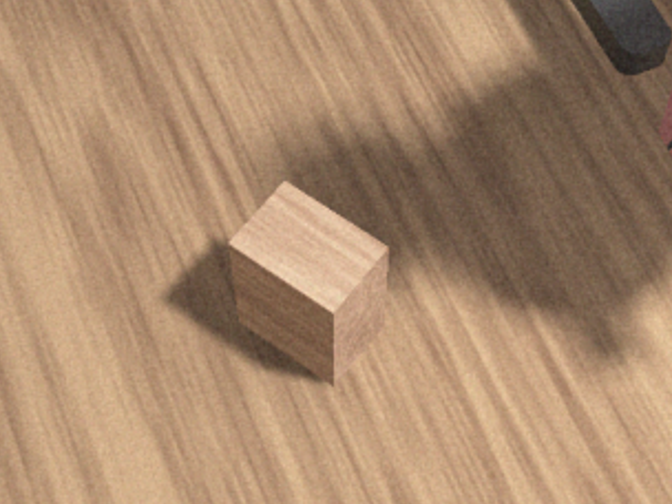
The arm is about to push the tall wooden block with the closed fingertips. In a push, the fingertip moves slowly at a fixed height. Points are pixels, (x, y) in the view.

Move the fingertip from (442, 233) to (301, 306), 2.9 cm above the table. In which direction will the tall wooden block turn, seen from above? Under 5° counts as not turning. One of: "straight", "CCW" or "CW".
CW
